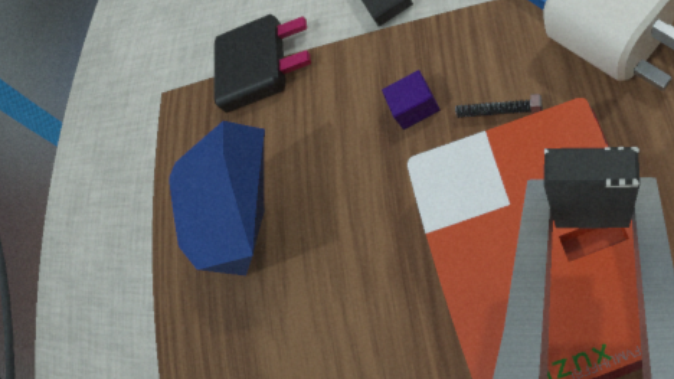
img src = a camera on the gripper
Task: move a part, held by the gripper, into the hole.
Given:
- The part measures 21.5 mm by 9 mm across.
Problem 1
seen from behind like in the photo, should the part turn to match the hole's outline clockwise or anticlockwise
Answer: anticlockwise
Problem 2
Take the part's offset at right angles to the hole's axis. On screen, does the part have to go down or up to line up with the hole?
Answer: Down
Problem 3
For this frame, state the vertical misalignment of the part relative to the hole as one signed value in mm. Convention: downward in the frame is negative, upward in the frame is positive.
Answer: +0.9 mm
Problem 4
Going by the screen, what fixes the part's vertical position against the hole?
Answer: Bring it lower
